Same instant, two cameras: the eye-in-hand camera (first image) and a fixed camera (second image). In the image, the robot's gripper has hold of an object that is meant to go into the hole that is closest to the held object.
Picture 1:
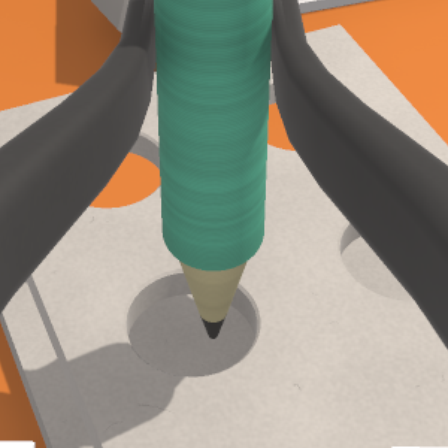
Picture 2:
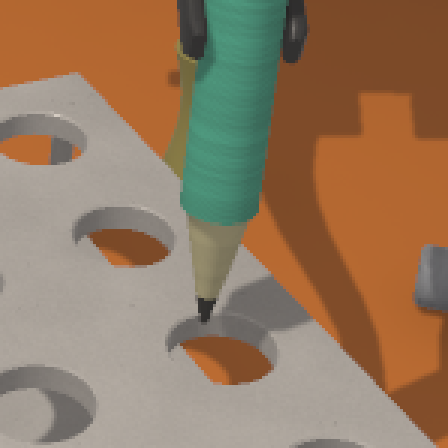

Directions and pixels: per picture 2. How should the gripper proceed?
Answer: Tilt the object's top 5° toward the viewer, pivoting on its bottom. Shift the object 4.1 mm to the right and 3.7 mm toward the viewer. Then slide it straight in.
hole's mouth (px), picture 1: (191, 320)
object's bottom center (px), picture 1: (213, 334)
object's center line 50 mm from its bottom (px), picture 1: (213, 91)
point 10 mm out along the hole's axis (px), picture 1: (192, 273)
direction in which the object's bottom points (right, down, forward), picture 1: [0.02, 0.81, 0.59]
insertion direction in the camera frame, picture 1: [0.00, 0.86, 0.51]
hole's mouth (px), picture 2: (223, 346)
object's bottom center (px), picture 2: (204, 321)
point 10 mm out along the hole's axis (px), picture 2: (229, 301)
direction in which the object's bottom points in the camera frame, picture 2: [-0.12, 0.94, 0.32]
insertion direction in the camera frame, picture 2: [-0.11, 0.90, 0.41]
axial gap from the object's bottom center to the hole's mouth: 2.0 mm
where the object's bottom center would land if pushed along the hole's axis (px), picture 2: (202, 330)
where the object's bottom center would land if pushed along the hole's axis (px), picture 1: (212, 344)
